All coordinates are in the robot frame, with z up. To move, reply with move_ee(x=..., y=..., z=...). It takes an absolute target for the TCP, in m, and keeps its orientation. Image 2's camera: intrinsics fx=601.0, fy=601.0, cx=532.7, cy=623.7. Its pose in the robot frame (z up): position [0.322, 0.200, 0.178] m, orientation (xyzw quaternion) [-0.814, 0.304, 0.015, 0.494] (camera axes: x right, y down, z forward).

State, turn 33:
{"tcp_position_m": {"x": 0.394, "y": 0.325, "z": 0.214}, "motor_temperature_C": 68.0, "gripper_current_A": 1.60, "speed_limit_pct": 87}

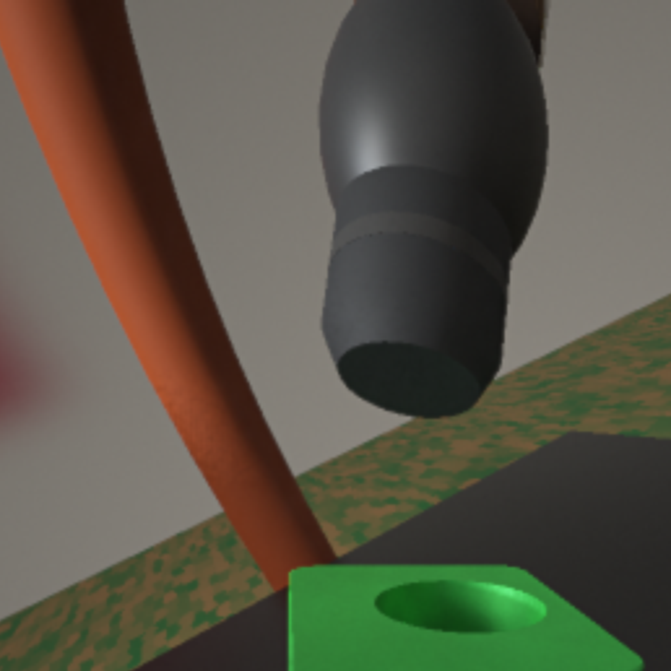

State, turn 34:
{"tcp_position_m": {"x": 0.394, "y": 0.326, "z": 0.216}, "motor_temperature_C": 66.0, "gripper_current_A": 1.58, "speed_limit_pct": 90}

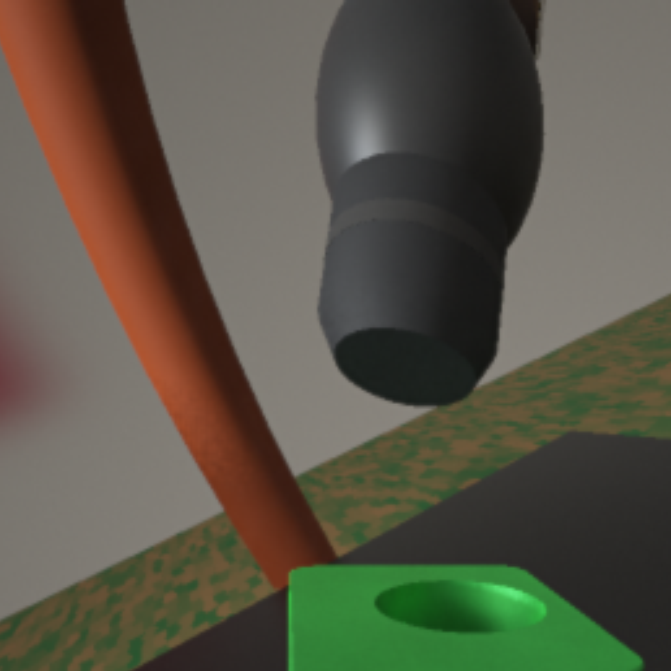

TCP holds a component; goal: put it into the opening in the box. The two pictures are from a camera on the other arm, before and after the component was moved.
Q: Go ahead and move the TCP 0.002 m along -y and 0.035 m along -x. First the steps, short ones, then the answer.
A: Now at {"x": 0.394, "y": 0.326, "z": 0.216}
Move by {"x": -0.035, "y": -0.002, "z": 0.000}
x: 0.394 - 0.035 = 0.359
y: 0.326 - 0.002 = 0.324
z: 0.216 + 0.000 = 0.216
Answer: move_ee(x=0.359, y=0.324, z=0.216)
